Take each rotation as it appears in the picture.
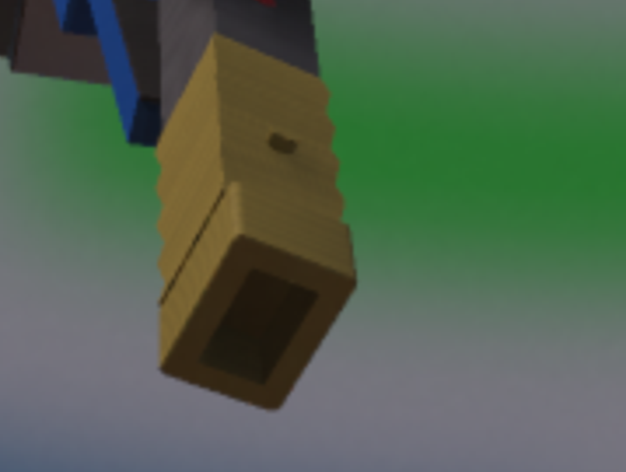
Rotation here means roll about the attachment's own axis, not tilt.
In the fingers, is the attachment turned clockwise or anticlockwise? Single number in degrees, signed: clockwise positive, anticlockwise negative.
12
